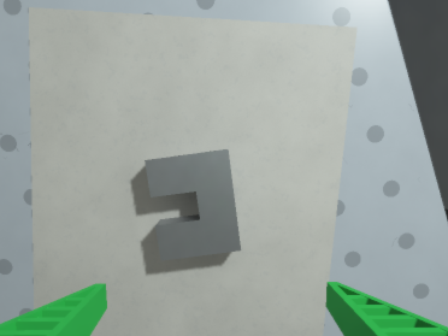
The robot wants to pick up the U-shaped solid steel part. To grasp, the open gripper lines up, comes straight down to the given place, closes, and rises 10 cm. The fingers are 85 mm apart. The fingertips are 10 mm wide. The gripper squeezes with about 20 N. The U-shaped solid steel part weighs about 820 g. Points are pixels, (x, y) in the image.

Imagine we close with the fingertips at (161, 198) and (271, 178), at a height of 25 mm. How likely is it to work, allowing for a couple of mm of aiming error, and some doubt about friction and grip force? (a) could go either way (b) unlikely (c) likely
a
